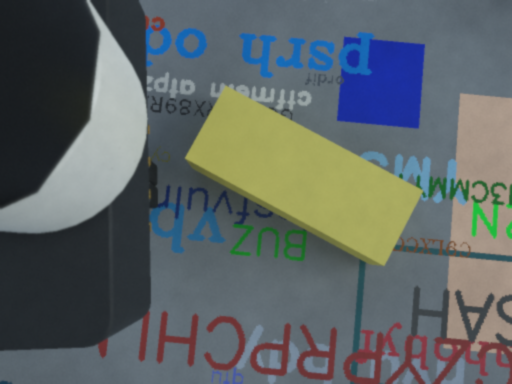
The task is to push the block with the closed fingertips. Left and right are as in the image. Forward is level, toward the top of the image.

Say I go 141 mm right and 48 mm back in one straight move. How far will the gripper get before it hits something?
About 25 mm
